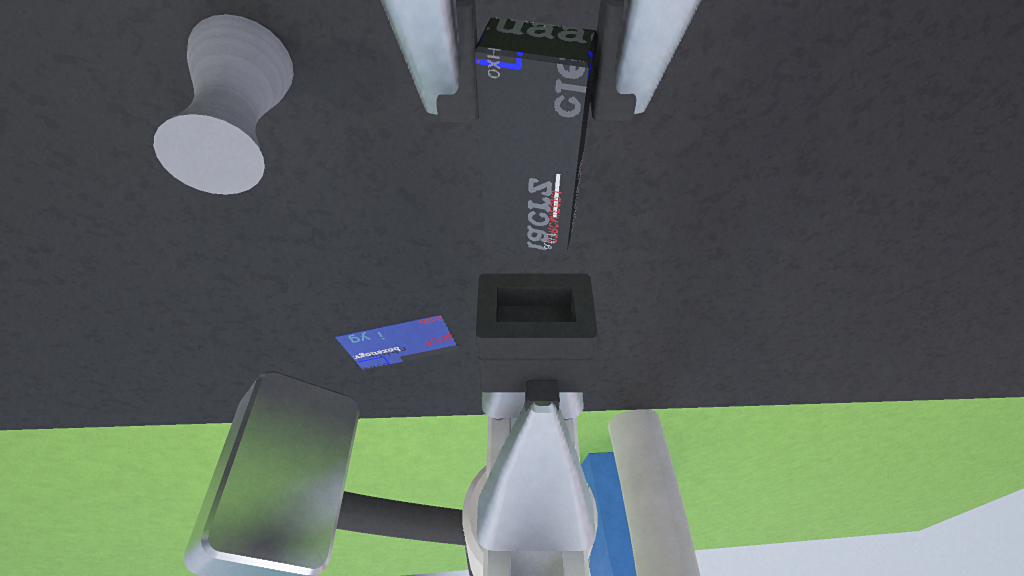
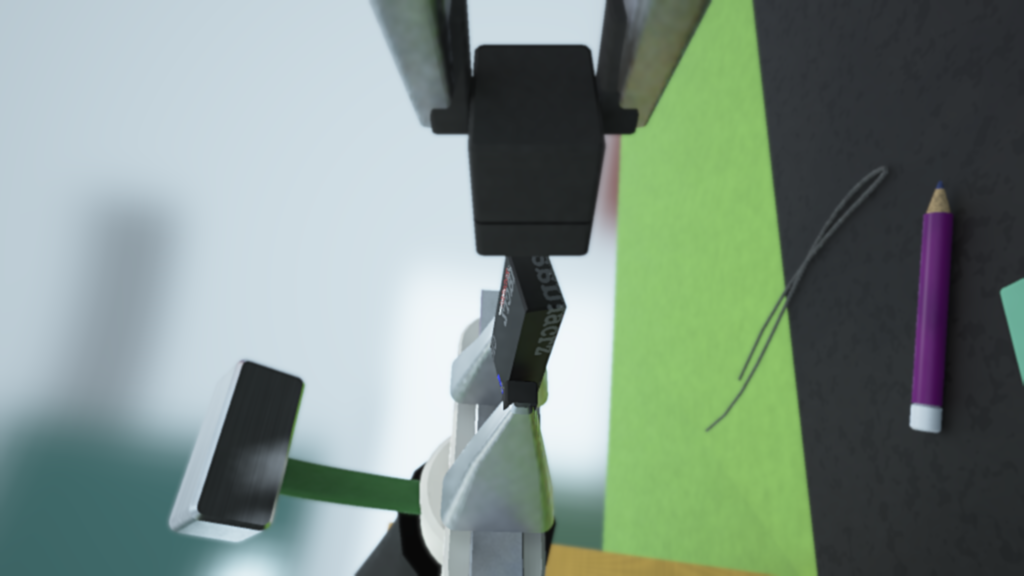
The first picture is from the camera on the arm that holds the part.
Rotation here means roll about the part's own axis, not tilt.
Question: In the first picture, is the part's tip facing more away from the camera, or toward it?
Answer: Away

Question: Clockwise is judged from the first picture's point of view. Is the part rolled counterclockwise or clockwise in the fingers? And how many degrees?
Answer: 14.0° clockwise
